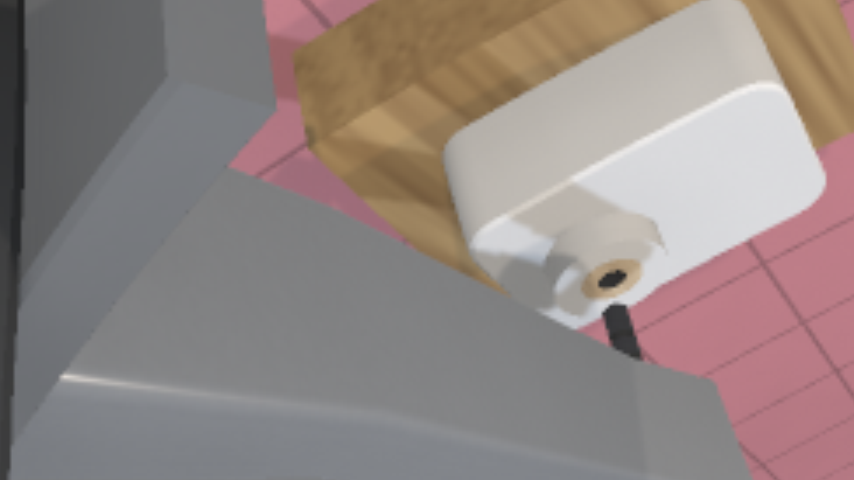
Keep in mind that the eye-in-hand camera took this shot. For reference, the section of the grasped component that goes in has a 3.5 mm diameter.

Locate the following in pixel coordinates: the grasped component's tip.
(613, 308)

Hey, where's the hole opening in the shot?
(612, 279)

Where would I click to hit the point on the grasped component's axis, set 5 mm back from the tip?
(623, 341)

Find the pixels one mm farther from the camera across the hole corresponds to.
4.0

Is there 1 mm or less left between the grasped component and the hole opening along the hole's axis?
no

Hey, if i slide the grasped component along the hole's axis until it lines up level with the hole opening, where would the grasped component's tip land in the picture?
(600, 274)

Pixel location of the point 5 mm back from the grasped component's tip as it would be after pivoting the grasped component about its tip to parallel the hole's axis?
(625, 339)

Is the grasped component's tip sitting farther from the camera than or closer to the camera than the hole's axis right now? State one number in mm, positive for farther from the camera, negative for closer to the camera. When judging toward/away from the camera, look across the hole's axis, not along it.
-2

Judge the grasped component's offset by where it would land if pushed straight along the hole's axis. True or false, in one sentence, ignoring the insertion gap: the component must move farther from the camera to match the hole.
True, it must move farther from the camera.

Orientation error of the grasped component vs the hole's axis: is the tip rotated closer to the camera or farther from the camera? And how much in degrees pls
Unclear from this view: somewhere between 15 degrees closer and 16 degrees farther. I'd look again from closer, or from another side.

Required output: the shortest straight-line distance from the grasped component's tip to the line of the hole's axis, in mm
3
